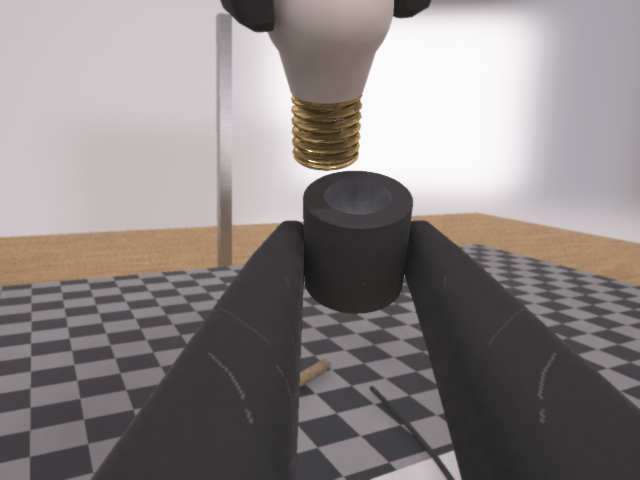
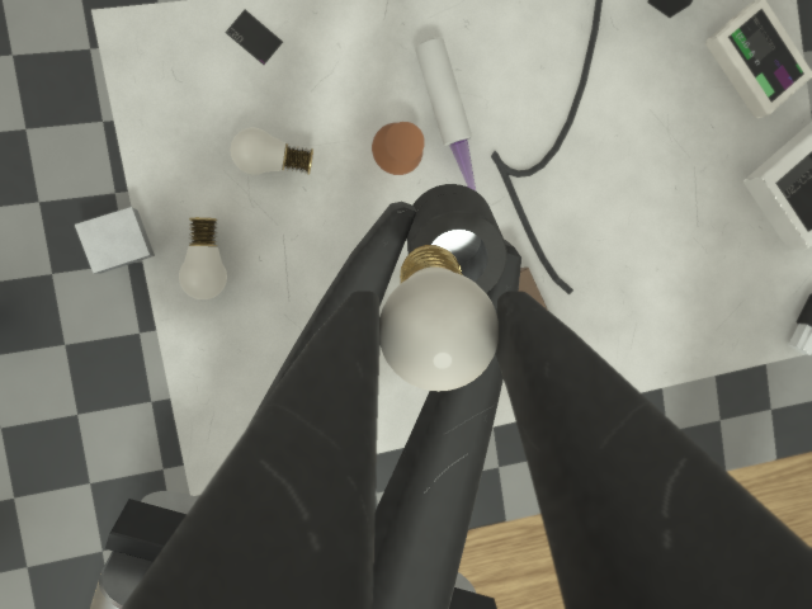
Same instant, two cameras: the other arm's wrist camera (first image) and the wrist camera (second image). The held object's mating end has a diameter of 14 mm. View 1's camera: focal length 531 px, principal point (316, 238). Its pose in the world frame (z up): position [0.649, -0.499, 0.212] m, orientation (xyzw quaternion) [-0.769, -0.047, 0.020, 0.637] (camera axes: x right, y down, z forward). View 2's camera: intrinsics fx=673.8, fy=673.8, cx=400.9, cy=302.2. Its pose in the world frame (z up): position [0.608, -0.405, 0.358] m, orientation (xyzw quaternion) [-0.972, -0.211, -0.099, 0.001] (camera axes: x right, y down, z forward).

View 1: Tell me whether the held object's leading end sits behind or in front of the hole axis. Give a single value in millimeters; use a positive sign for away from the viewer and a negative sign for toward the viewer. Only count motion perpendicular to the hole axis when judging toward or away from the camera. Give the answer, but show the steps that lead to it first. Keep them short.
View 1: leading end at (326, 156), hole at (357, 196)
View 2: leading end at (430, 272), hole at (457, 258)
Let g be the gap along the axis, d the offset away from view 1's camera, and s the offset to the right in view 1
s ≈ -7.0 mm
In view 1 it looks 7.9 mm out along the axis: 0.86 g + 0.52 d + 0.02 s = 7.9
In view 2 it looks 1.4 mm out along the axis: 0.38 g - 0.72 d + 0.59 s = 1.4
Solving: g = 10.6 mm, d = -2.1 mm
Answer: -2.1

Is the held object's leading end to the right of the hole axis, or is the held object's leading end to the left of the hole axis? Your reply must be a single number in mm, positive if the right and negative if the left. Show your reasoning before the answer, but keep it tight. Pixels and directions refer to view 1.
Leading end at (326, 156), hole at (357, 196)
Gap along the axis ≈ 10.6 mm
Pushed straight in, it lands at (325, 200)
Its miss has a component of 32.2 px to the left
Scale that way ≈ 4.58 px/mm
Offset = 32.2 / 4.58 = 7.0 mm
Answer: -7.0
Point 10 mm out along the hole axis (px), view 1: (360, 154)
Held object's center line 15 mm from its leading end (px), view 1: (326, 84)
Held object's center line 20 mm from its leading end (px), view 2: (435, 310)
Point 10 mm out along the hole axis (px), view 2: (461, 274)
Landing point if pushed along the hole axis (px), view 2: (427, 255)

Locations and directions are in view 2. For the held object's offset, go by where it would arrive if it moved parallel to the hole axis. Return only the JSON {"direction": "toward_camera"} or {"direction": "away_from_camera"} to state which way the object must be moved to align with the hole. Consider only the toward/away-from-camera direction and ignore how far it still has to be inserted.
{"direction": "away_from_camera"}

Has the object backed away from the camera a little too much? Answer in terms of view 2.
No
